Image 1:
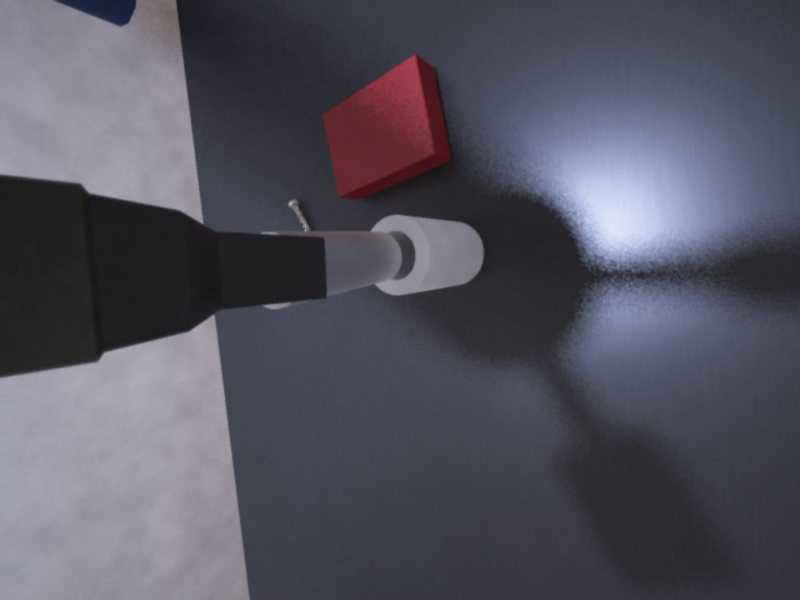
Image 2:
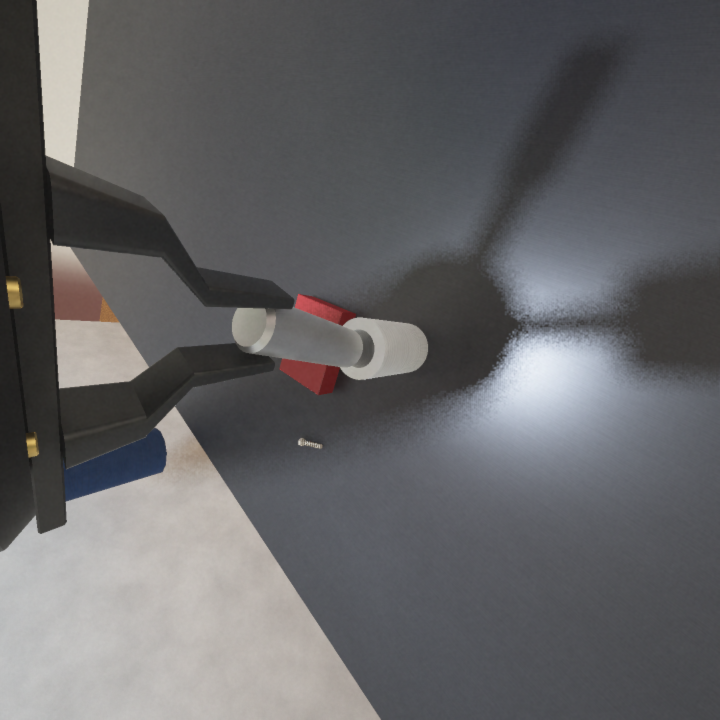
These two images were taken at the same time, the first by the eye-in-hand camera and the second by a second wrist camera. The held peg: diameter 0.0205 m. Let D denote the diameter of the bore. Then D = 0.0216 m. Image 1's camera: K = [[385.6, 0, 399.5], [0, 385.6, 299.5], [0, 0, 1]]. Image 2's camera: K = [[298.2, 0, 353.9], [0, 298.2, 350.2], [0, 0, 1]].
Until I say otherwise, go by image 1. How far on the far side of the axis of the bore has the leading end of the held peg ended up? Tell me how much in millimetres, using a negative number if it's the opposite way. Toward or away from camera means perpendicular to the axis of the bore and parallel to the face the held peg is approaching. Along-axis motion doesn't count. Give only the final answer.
0
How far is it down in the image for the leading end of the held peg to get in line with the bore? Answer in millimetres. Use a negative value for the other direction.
0
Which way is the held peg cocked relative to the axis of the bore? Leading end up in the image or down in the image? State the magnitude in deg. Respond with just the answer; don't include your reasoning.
up, 3 degrees
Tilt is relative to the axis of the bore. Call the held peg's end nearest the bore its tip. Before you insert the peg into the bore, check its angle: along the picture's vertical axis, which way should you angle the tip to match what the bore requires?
Down
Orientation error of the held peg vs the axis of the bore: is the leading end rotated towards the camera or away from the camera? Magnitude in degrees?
away, 11 degrees
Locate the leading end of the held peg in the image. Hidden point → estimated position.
(381,256)
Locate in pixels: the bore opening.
(395,255)
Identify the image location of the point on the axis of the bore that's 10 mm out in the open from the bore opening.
(380,256)
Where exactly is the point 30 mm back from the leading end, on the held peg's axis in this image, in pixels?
(342,261)
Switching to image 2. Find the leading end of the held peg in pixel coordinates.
(347,348)
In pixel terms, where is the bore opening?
(358,348)
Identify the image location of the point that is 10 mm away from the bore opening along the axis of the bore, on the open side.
(347,348)
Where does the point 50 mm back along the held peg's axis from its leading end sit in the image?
(283,331)
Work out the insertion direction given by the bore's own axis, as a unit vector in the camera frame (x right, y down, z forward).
[0.60, -0.01, 0.80]
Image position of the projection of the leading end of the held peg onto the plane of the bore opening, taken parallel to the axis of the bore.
(358,348)
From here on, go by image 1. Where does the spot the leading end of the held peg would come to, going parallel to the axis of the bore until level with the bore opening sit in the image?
(395,256)
